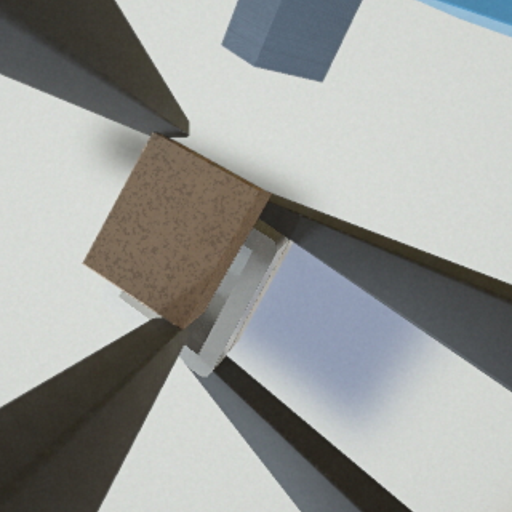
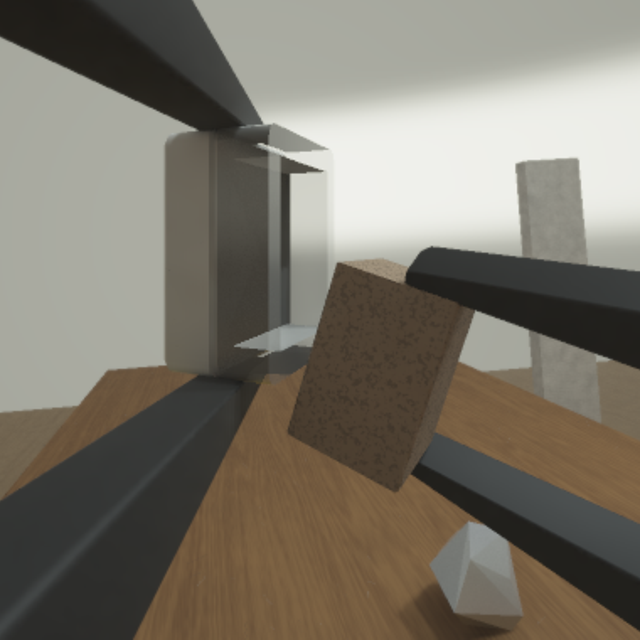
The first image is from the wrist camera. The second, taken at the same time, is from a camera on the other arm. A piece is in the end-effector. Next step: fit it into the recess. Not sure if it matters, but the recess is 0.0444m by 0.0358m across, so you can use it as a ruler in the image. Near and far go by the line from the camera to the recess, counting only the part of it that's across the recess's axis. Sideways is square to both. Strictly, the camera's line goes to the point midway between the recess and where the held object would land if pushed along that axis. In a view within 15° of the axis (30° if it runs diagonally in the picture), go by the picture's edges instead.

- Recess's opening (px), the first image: (180, 275)
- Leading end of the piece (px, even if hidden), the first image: (192, 226)
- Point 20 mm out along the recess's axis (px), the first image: (150, 296)
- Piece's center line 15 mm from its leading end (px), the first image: (179, 227)
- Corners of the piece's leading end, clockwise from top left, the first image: (180, 145), (269, 194), (203, 309), (120, 255)
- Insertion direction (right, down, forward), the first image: [0.46, -0.17, 0.87]
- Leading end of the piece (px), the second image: (336, 338)
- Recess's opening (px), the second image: (306, 251)
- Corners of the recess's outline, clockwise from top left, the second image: (280, 155), (327, 171), (327, 327), (280, 351)
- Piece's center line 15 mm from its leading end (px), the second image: (393, 362)
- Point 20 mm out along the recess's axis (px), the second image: (386, 252)
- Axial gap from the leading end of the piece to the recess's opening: 0.8 cm
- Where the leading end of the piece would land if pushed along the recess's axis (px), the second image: (308, 335)
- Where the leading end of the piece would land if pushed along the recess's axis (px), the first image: (202, 220)
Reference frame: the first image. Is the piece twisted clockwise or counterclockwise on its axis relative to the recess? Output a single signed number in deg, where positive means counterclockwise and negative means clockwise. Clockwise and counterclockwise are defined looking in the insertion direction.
0
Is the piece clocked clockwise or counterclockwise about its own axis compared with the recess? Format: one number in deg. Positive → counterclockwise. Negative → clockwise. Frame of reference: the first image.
0
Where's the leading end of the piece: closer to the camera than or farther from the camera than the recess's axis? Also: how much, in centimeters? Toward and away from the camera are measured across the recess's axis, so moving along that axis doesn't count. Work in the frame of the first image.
1.8 cm closer
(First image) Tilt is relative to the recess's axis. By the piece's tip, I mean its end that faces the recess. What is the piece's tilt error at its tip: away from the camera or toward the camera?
The tip is off by 17° away from the camera.
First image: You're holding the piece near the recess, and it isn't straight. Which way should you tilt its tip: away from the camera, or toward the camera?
toward
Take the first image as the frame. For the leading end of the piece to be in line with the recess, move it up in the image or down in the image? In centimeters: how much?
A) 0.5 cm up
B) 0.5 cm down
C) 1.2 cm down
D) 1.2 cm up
C
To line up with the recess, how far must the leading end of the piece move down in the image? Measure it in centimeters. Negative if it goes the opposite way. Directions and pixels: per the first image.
1.2
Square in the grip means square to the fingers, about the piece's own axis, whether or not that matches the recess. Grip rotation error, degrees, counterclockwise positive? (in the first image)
-30°
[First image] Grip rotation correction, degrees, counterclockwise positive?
+30°
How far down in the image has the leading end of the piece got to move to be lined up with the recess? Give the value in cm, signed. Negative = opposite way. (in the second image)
-2.2
